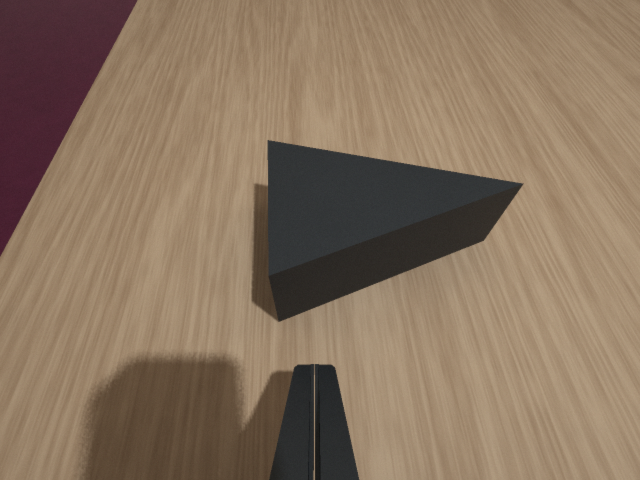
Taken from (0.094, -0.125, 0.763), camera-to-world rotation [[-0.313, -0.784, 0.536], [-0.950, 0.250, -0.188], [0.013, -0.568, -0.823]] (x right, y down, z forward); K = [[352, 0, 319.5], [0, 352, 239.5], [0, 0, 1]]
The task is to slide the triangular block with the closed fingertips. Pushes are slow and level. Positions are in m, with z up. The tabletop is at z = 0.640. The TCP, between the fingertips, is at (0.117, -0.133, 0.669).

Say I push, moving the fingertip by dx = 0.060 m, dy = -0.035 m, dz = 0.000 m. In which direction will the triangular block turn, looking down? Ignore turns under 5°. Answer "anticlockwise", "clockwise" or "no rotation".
clockwise

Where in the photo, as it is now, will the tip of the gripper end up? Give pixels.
(356, 180)

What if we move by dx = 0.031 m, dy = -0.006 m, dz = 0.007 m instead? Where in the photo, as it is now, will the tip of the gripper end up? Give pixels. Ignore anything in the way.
(303, 253)

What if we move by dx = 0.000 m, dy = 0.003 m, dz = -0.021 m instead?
(303, 391)

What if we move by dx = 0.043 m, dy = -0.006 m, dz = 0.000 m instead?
(292, 234)
